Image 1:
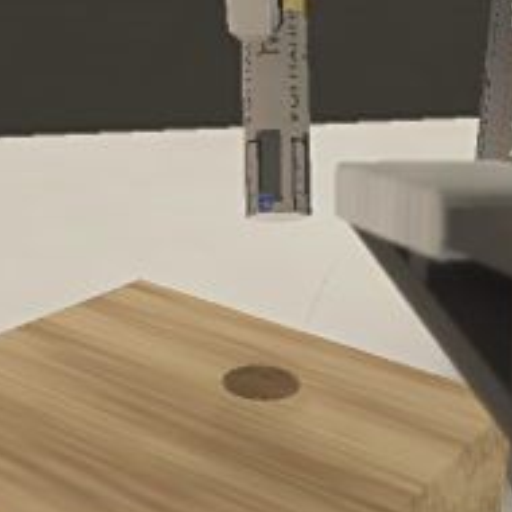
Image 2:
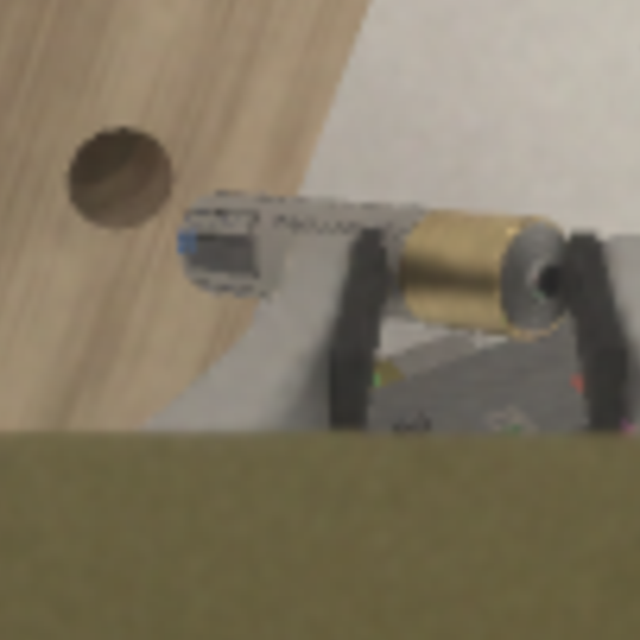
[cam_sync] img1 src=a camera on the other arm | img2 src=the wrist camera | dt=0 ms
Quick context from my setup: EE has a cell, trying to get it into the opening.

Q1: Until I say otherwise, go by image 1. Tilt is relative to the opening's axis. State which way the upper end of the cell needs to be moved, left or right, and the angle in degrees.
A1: Right, 5 degrees

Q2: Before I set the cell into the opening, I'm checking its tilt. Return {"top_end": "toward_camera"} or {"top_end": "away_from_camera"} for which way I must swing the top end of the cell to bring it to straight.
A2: {"top_end": "toward_camera"}

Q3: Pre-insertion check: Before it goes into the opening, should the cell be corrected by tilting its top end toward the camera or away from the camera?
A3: Its top end should be tilted 26° toward the camera.

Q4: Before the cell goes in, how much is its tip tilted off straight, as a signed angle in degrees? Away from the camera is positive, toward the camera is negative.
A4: -26°

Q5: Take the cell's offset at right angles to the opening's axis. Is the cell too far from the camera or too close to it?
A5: Too far from the camera, by 5 mm.

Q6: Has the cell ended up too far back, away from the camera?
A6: Yes

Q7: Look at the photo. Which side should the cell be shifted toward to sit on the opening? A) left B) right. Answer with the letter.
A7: A
